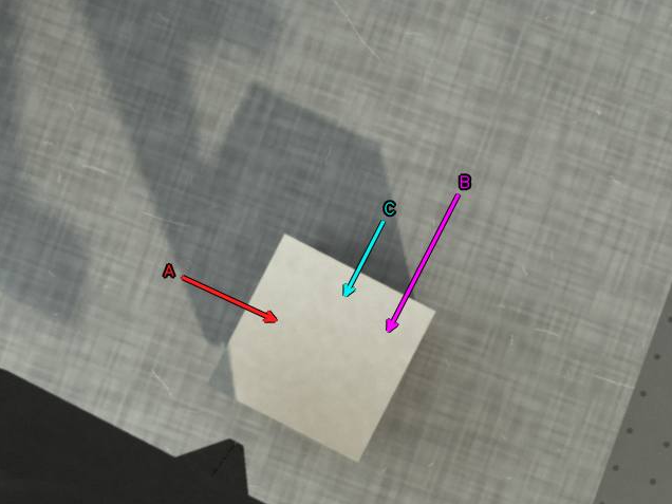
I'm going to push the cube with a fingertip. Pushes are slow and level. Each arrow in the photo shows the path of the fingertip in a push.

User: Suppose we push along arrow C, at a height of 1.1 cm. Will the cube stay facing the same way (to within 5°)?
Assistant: Yes.
